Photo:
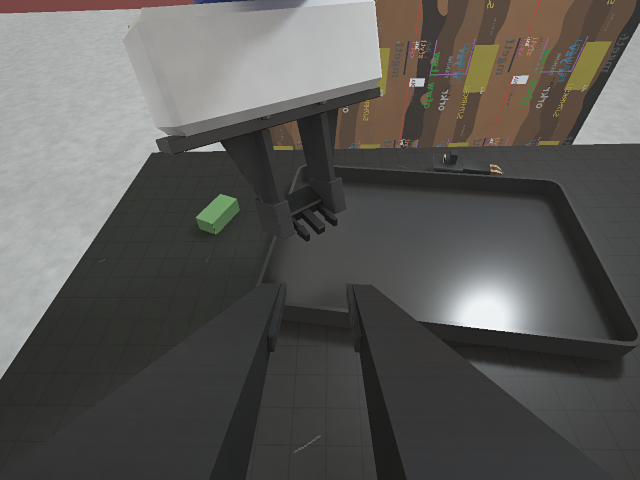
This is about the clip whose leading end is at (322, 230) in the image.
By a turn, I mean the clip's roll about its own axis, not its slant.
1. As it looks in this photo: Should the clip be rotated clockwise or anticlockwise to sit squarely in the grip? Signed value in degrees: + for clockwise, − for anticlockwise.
6
